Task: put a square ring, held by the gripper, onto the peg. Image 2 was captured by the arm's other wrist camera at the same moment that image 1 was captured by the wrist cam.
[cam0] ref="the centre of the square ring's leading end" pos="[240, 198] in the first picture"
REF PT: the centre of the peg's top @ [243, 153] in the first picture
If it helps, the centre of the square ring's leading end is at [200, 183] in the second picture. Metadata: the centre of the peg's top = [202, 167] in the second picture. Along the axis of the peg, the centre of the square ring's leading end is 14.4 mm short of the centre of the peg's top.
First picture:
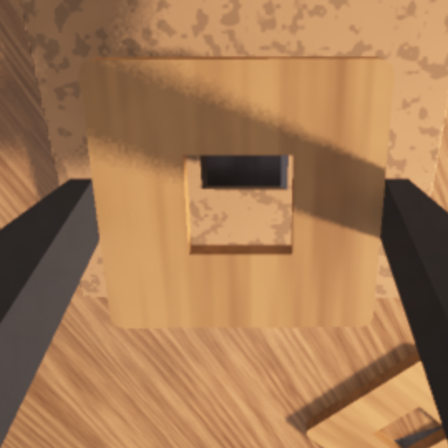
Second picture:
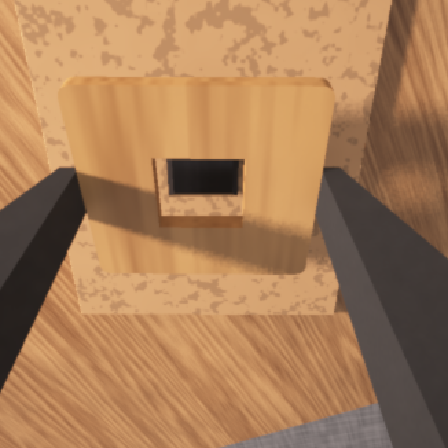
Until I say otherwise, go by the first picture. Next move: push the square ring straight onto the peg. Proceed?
Not yet. Swing the square ring's back end 8° away from the camera, pivoting on its leading end. Move the square ring 3 mm toward the camera. Then guide it straight on.
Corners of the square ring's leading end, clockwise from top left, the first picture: [84, 56], [389, 56], [368, 314], [116, 316]
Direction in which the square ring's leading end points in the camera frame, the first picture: [-0.01, -0.37, 0.93]
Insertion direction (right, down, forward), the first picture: [0.00, -0.49, 0.87]
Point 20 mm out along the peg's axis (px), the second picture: [199, 208]
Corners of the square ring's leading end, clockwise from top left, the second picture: [61, 75], [332, 76], [302, 262], [105, 261]
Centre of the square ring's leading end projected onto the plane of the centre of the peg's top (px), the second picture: [203, 157]
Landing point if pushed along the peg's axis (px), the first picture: [243, 166]
